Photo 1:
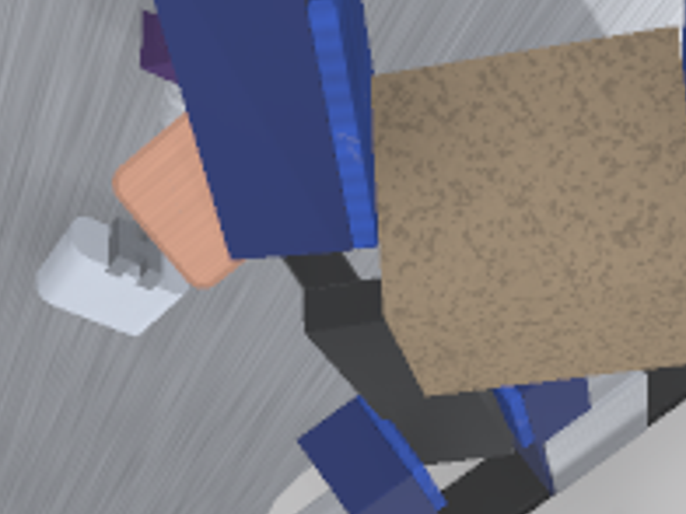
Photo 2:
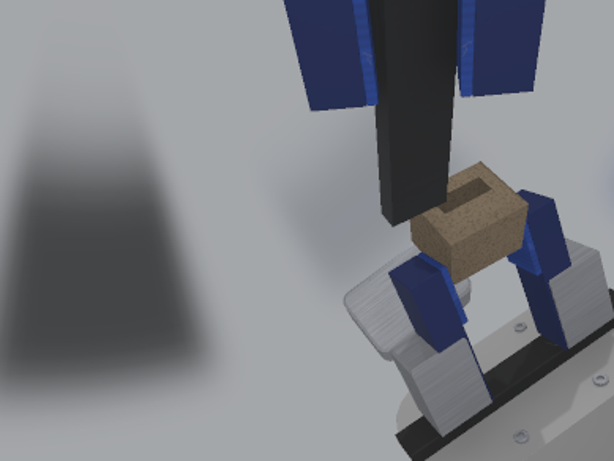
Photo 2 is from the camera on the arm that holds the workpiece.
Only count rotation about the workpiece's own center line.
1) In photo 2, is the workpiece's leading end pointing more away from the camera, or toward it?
away
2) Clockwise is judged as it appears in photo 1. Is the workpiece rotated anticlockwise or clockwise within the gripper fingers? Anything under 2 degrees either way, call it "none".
clockwise
